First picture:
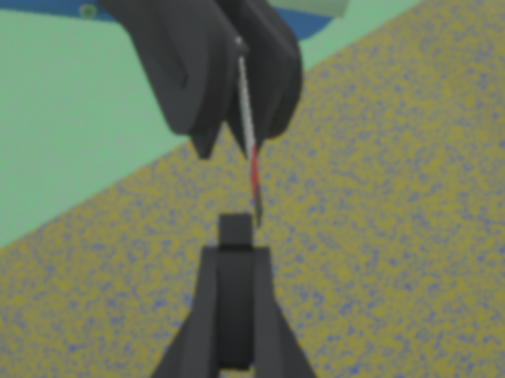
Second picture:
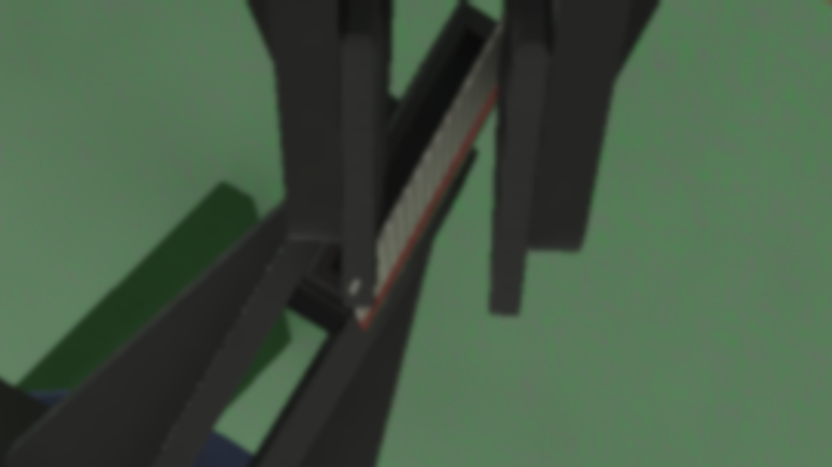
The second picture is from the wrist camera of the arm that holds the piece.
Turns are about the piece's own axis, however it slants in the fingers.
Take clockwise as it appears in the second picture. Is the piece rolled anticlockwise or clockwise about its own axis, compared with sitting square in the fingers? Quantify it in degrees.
27 degrees clockwise
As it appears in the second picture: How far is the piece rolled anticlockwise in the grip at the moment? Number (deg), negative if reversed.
-27
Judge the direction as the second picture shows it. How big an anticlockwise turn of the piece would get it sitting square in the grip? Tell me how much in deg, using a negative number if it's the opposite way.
27
